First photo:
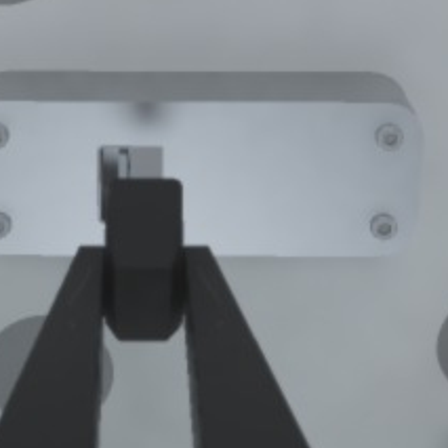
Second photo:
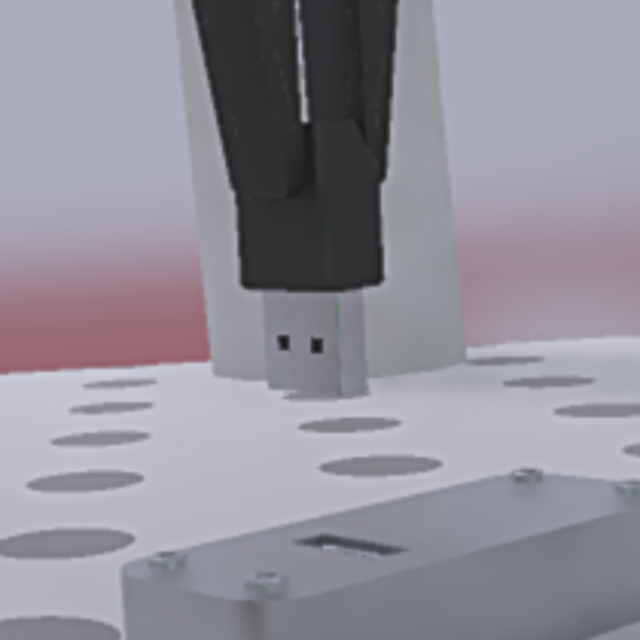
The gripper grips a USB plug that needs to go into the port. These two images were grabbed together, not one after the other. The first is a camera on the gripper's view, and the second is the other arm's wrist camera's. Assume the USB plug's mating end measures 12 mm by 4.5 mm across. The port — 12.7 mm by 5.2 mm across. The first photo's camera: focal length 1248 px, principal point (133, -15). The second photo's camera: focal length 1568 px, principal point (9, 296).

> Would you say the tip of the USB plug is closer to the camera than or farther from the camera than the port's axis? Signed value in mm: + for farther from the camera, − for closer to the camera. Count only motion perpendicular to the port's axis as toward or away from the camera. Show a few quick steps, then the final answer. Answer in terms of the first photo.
The first photo: tip at (147, 183), port at (116, 185)
The second photo: tip at (317, 390), port at (348, 546)
Let g be the gap along the axis, d the offset away from the first photo's camera, and s the offset to the right in the first photo
s ≈ 4.5 mm
In the first photo it looks -0.4 mm out along the axis: 0.44 g + 0.9 d - 0.02 s = -0.4
In the second photo it looks 17.8 mm out along the axis: 0.98 g - 0.15 d + 0.15 s = 17.8
Solving: g = 16.2 mm, d = -8.3 mm
So: -8.3

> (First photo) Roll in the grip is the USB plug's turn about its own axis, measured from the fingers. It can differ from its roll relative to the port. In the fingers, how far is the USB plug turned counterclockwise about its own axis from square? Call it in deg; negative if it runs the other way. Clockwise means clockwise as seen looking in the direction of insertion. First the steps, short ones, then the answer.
Across its tip, its midline runs from (131, 183) to (162, 184)
Square in the fingers, that would run from (131, 183) to (162, 184)
So it's rolled about 0°
So: 0

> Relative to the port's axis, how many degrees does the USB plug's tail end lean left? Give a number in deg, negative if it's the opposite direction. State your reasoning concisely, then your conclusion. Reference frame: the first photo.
Tip at (147, 183)
30 mm back along its center line: (143, 301)
If it were straight, that would be at (147, 294)
The difference has a component of 4.2 px left
At about 8.38 px/mm, that's 4.2 / 8.38 = 0.5 mm
Its tail end leans asin(0.5 / 30) = 1° that way, so its tip points right
So: 1
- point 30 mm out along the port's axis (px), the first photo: (112, 284)
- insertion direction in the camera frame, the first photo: [0.01, -0.29, 0.96]
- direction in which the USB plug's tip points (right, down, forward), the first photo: [0.03, -0.32, 0.95]
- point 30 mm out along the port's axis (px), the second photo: (331, 274)
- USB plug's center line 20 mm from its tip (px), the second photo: (307, 218)
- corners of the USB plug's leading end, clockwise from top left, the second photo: (266, 389), (294, 384), (369, 392), (341, 397)
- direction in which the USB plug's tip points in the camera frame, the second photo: [0.07, 0.99, 0.08]
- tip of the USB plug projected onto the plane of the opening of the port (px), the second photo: (325, 529)
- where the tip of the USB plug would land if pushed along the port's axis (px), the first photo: (146, 137)
